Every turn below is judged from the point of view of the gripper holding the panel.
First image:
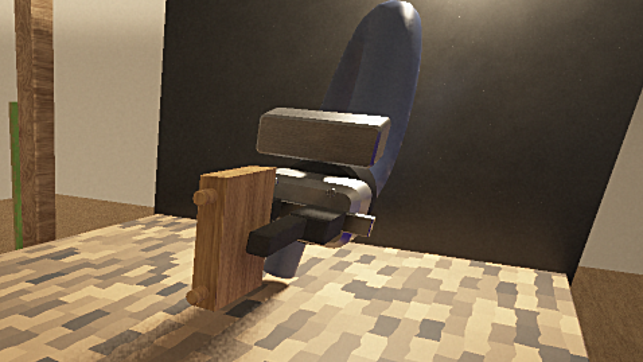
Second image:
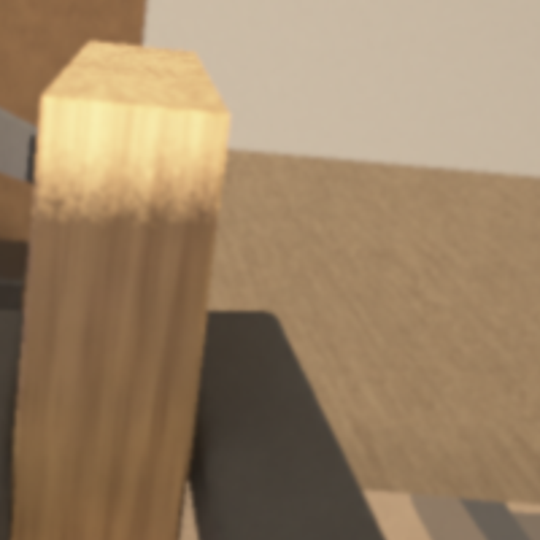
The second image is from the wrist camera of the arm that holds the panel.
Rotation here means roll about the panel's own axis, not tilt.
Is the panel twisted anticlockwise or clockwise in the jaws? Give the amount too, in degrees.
clockwise, 5 degrees
